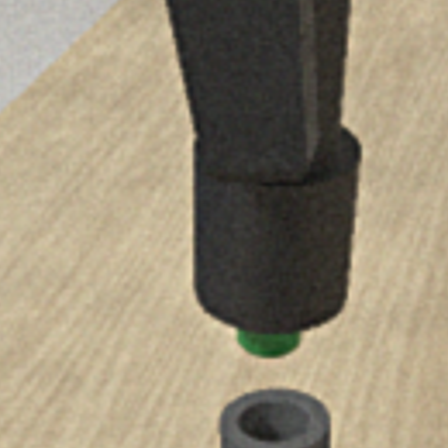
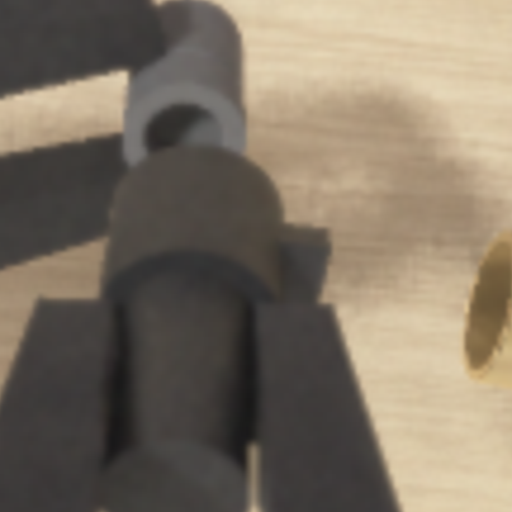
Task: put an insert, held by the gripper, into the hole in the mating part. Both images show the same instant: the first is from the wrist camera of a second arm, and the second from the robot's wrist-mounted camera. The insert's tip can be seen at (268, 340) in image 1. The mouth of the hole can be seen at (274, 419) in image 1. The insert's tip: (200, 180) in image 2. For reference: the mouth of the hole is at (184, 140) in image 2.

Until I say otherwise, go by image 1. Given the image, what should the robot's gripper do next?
Tilt the insert's rear end 4° left and 3° away from the camera, pivoting on its tip. Move the insert 1.8 mm towards the camera. Then guide it straight in.
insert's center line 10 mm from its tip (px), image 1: (272, 264)
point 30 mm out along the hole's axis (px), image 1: (265, 182)
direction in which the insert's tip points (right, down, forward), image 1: [-0.04, 0.73, 0.68]
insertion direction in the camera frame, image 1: [0.03, 0.76, 0.65]
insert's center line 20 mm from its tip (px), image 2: (190, 300)
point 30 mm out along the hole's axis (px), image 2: (180, 292)
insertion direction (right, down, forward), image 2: [0.04, -0.58, 0.82]
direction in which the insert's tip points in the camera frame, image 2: [0.07, -0.64, 0.76]
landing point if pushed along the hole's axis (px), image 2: (200, 134)
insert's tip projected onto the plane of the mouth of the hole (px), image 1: (271, 410)

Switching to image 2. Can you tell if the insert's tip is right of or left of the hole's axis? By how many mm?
1.7 mm right

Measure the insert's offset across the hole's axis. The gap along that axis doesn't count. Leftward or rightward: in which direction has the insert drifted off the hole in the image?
Rightward
